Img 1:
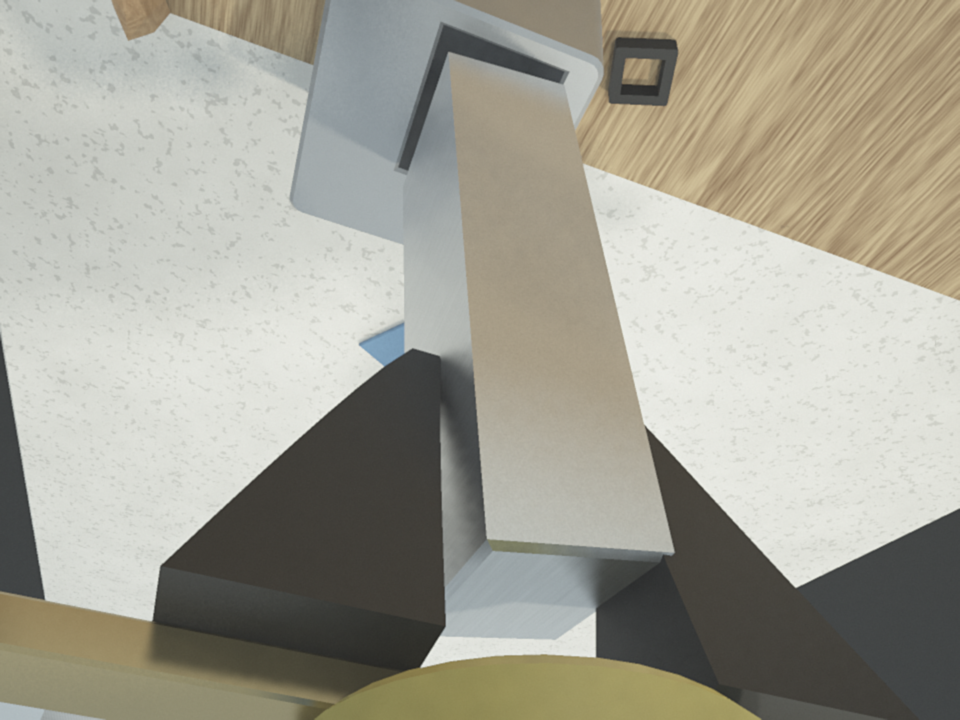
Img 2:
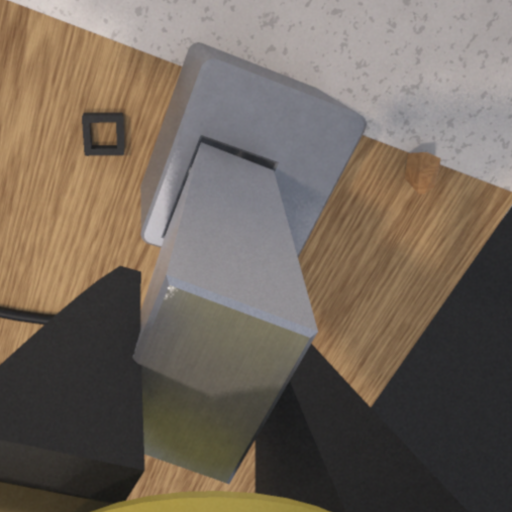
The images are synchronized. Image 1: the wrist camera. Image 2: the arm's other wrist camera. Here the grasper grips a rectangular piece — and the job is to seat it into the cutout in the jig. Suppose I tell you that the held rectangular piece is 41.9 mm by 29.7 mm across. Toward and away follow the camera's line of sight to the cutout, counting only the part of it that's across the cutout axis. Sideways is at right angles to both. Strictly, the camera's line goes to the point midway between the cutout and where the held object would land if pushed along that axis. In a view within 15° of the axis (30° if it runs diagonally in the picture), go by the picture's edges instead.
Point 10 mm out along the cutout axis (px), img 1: [472, 146]
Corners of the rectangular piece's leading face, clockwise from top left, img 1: [451, 54], [557, 85], [500, 203], [407, 182]
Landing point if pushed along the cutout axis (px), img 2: [215, 200]
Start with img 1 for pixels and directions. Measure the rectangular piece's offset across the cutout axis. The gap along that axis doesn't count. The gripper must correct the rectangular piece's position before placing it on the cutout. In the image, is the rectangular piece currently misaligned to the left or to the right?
To the right
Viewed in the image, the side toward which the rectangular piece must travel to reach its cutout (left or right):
Left
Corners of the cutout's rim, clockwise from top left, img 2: [201, 137], [276, 163], [232, 257], [163, 236]
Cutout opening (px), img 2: [218, 201]
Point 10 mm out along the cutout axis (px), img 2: [221, 210]
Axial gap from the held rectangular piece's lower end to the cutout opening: 4.9 mm
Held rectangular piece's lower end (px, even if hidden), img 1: [478, 136]
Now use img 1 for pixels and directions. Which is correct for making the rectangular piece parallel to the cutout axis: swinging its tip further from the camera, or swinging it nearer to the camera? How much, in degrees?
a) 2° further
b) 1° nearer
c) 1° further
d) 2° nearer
a
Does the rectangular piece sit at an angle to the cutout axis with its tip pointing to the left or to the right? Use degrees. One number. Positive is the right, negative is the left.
-9
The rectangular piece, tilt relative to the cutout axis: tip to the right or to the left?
Left
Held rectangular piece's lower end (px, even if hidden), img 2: [216, 204]
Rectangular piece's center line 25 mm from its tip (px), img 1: [485, 201]
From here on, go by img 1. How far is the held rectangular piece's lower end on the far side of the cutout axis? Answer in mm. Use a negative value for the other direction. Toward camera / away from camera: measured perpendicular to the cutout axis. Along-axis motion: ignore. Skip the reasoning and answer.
+0.2
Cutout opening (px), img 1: [475, 124]
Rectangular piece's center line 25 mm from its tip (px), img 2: [215, 225]
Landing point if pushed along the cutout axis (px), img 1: [480, 126]
